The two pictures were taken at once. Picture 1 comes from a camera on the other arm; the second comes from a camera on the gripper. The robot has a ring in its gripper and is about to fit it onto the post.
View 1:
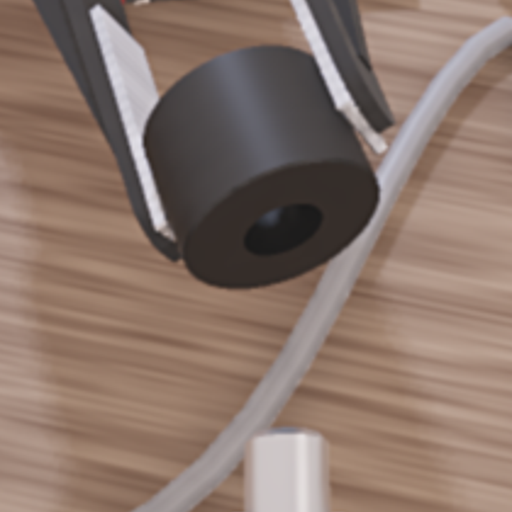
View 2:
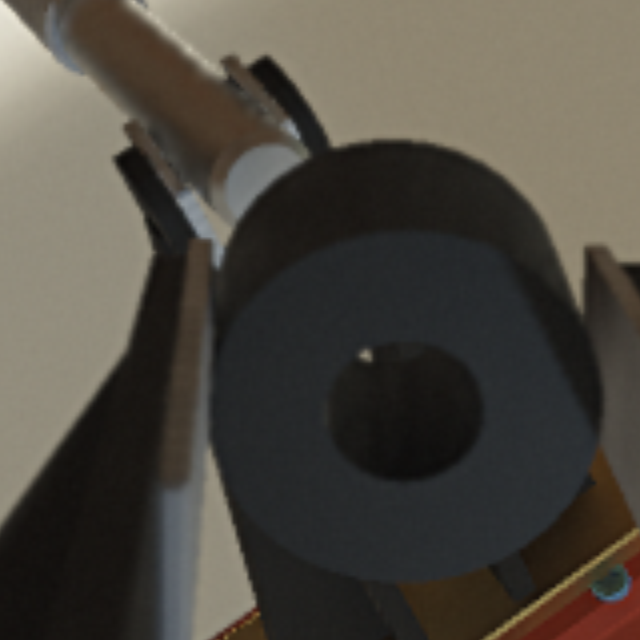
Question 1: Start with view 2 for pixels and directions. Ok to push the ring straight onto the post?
Not yet. Swing the ring's tail end 20 deg right, pivoting on its leading end. Then push it straight on.
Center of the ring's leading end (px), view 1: (283, 230)
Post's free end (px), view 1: (286, 435)
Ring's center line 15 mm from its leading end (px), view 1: (238, 124)
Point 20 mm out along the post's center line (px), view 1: (283, 254)
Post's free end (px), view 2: (266, 185)
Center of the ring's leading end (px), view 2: (388, 299)
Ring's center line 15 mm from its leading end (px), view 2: (404, 407)
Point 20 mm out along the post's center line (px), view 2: (371, 286)
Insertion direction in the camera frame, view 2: [-0.32, -0.29, 0.90]
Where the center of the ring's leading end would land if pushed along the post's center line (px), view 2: (265, 182)
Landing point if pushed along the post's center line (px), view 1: (286, 436)
